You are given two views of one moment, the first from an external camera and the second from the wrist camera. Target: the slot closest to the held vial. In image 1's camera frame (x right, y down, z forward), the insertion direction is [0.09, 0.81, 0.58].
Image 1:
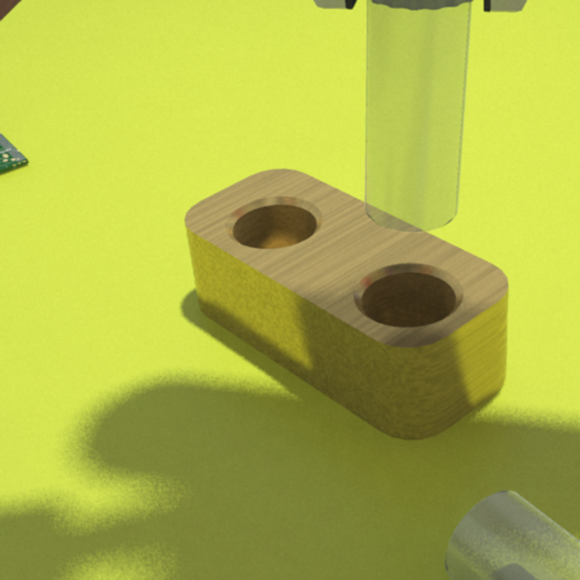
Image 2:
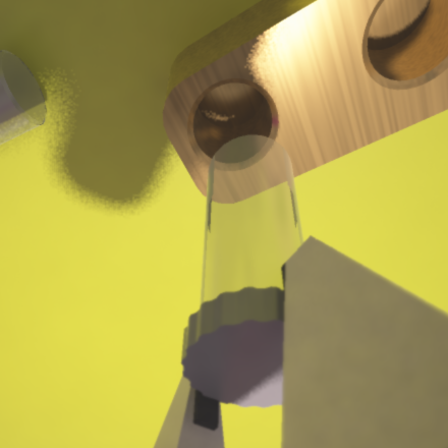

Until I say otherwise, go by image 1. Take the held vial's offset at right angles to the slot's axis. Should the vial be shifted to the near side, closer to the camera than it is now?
Yes
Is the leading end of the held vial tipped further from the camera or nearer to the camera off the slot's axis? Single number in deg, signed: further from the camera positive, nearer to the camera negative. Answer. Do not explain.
1
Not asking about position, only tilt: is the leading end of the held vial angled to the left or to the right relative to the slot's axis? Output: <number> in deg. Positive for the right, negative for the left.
-3
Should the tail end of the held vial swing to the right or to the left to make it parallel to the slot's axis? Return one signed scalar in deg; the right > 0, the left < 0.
-3
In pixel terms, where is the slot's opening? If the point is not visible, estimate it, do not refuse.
[408, 294]
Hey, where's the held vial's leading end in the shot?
[411, 209]
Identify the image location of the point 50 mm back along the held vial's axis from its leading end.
[418, 28]
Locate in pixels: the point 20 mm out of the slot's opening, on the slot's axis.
[405, 231]
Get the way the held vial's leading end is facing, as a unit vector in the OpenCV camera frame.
[0.03, 0.81, 0.59]
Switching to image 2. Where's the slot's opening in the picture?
[232, 128]
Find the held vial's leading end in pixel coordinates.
[249, 173]
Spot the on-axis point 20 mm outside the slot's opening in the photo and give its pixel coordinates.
[234, 158]
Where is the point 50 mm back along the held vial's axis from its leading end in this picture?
[255, 300]
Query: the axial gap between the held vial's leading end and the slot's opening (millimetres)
23.3 mm
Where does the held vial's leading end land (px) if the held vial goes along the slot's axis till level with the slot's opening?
[245, 137]
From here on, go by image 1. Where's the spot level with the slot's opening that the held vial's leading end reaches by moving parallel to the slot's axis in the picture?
[413, 282]
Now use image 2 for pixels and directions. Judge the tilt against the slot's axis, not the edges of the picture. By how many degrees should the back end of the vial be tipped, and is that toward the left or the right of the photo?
2°, toward the right.
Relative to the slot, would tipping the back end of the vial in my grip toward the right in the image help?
Yes
